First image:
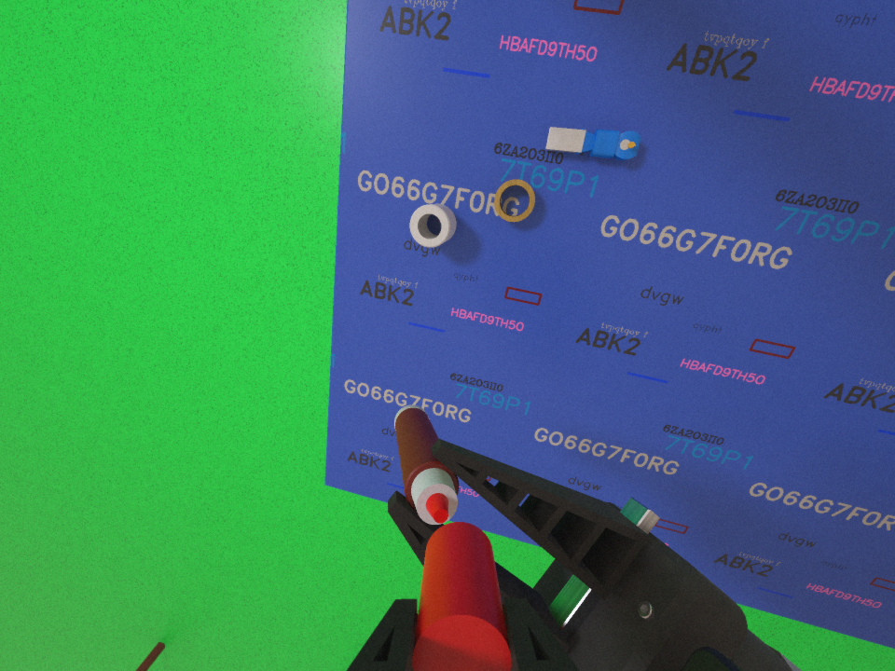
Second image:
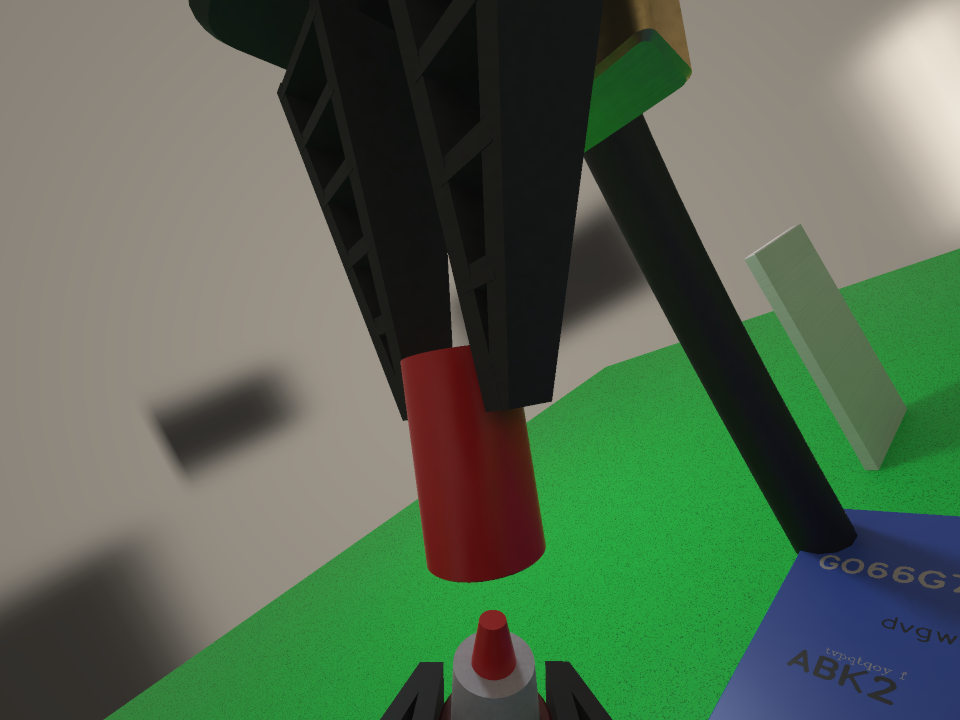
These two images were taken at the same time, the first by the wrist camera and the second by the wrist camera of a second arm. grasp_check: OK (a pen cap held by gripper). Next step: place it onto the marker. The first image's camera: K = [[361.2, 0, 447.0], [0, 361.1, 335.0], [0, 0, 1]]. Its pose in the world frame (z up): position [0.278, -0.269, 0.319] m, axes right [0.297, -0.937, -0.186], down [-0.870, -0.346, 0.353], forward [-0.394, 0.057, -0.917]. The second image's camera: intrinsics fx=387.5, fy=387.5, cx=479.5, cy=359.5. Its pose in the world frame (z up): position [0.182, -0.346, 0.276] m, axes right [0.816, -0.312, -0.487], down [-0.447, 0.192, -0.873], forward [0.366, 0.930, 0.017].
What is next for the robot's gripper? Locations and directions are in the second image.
Tilt the pen cap's tail end 7.1 deg right and 9.4 deg toward the camera, pivoting on its leading end. Shift the pen cap 0.1 cm right and 0.4 cm away from the camera. Then push it straight on.
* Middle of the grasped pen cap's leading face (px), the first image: (459, 554)
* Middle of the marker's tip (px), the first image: (441, 516)
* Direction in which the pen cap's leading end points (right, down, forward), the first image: [0.02, -0.04, 1.00]
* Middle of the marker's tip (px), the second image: (492, 619)
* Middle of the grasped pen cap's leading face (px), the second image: (486, 554)
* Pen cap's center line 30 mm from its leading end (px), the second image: (458, 357)
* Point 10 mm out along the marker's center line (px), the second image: (491, 560)
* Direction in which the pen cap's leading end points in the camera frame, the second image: [0.15, 0.98, -0.10]
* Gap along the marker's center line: 1.3 cm
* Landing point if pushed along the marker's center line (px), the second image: (488, 638)
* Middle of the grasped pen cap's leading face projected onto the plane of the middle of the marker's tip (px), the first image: (449, 525)
